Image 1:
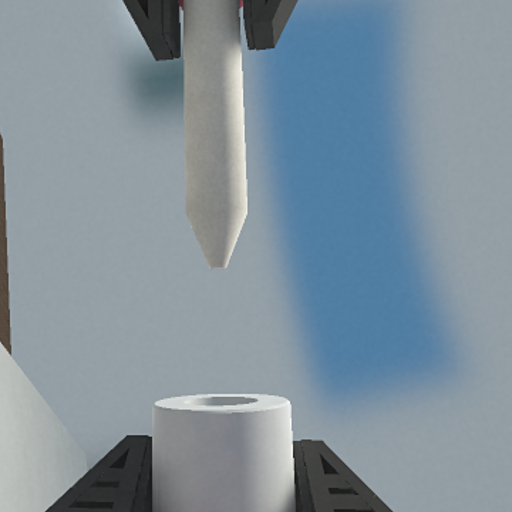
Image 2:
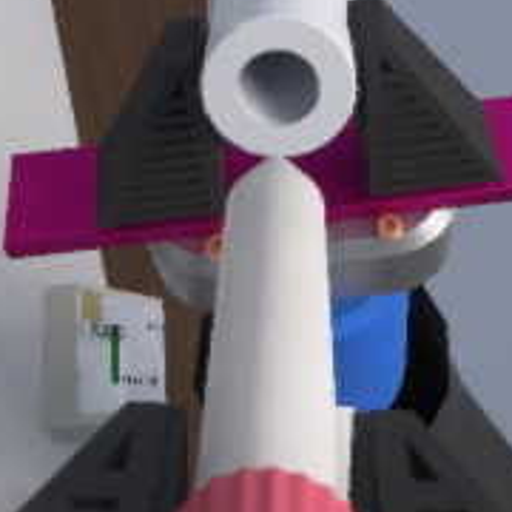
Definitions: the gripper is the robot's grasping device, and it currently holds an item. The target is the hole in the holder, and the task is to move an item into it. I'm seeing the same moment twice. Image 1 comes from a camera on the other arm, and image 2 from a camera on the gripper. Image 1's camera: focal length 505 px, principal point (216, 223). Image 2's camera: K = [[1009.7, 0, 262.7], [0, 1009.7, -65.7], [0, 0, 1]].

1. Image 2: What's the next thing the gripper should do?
It's lined up and straight, so slide it straight in.
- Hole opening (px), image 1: (221, 400)
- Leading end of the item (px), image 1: (218, 268)
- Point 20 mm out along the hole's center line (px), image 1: (218, 289)
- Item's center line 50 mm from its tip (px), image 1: (212, 35)
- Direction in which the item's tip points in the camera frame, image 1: [0.02, 0.98, -0.22]
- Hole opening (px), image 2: (278, 88)
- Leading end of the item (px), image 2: (276, 165)
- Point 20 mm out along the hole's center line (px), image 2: (276, 150)
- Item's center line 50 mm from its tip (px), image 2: (268, 453)
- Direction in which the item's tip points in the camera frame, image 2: [0.03, -0.29, 0.96]
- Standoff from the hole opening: 24.1 mm
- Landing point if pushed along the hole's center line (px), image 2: (278, 88)
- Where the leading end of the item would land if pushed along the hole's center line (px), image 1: (221, 400)
